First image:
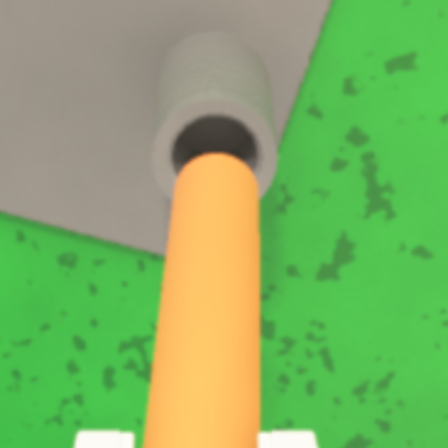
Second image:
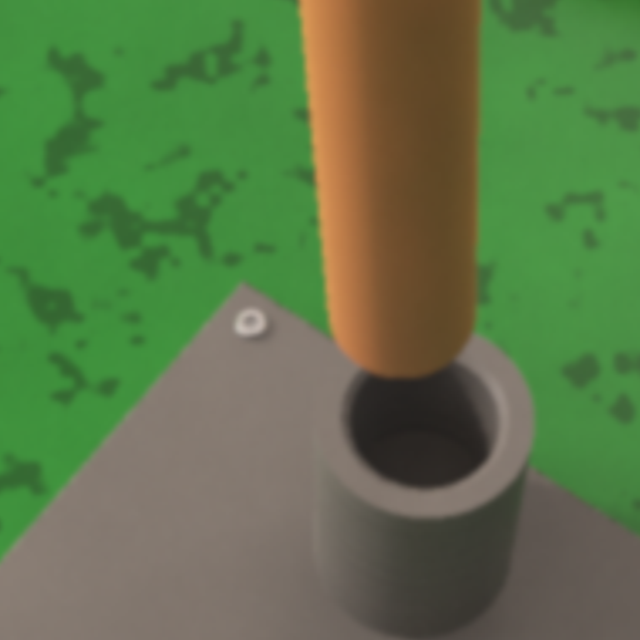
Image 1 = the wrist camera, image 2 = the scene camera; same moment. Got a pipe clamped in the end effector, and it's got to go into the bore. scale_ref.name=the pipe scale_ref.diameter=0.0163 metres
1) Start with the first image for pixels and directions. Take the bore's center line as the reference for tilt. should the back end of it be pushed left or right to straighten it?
right

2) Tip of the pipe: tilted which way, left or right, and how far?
2° to the right

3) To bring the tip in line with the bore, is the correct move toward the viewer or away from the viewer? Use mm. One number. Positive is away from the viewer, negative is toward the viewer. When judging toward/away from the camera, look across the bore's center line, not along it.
+4

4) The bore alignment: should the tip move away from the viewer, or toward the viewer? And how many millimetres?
4 mm away

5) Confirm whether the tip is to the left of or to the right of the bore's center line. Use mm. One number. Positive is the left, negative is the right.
0

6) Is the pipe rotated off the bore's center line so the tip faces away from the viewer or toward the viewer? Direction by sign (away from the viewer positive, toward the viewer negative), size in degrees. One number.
+3

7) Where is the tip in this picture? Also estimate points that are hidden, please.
[216, 194]

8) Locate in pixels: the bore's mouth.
[214, 159]

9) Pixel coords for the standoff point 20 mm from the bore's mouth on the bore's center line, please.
[215, 204]

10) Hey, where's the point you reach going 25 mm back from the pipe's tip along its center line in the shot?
[213, 253]

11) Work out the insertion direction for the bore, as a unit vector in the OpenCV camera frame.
[0.00, -0.64, 0.77]

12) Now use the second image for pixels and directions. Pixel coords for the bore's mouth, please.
[424, 417]

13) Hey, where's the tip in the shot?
[403, 312]

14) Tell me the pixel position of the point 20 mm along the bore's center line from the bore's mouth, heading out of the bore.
[432, 335]

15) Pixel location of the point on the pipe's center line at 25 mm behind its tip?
[398, 197]

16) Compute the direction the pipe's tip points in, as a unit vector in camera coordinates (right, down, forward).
[0.03, 0.50, 0.87]

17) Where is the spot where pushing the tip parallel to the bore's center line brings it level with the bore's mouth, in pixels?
[396, 407]

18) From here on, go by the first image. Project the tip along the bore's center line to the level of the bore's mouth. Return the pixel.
[215, 143]

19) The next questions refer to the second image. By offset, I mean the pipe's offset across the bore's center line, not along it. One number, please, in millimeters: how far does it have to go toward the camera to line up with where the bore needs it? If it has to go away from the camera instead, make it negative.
+1 mm
